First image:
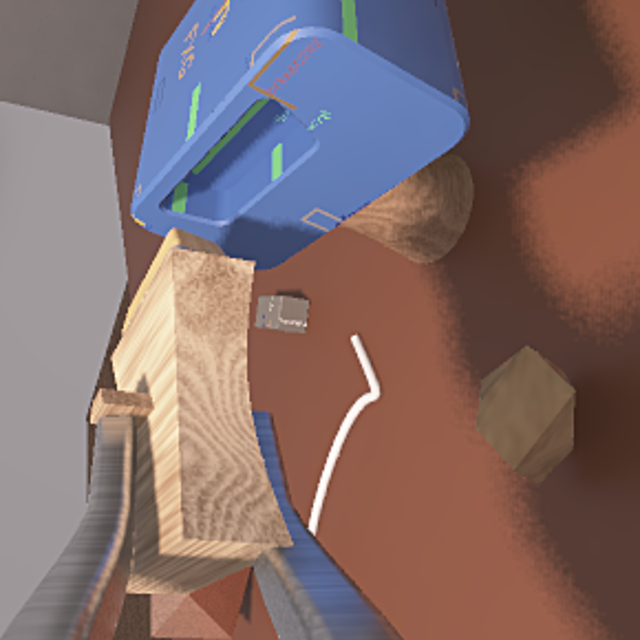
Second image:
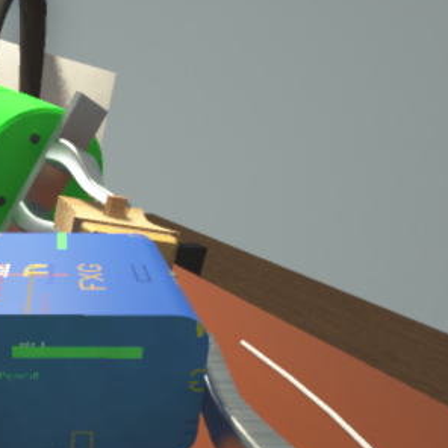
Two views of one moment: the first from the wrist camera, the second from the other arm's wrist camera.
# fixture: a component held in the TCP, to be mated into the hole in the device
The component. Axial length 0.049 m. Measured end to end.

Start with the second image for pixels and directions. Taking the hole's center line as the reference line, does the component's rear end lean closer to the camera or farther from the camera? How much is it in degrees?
4 deg farther
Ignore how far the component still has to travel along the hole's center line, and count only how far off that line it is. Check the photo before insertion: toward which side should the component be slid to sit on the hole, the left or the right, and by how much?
The left, 19 mm
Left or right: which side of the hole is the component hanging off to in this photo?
right
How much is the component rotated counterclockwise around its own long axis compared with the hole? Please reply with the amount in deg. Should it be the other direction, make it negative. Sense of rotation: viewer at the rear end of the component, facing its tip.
+11
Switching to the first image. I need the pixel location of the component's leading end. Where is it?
[173, 277]
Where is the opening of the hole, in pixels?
[236, 174]
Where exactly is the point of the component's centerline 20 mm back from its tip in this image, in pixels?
[177, 376]
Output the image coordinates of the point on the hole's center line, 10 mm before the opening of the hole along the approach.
[233, 221]
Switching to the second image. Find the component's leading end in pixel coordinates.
[131, 251]
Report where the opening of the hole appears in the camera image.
[70, 266]
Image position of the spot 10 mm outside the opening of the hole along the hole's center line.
[69, 253]
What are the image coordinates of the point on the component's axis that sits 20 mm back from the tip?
[115, 235]
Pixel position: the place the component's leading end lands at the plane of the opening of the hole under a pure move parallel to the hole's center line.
[137, 266]
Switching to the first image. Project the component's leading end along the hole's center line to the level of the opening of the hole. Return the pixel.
[179, 228]
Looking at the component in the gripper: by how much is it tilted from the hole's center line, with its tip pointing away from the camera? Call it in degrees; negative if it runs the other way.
+4
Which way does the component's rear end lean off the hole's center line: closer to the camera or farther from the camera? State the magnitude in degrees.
4 deg closer
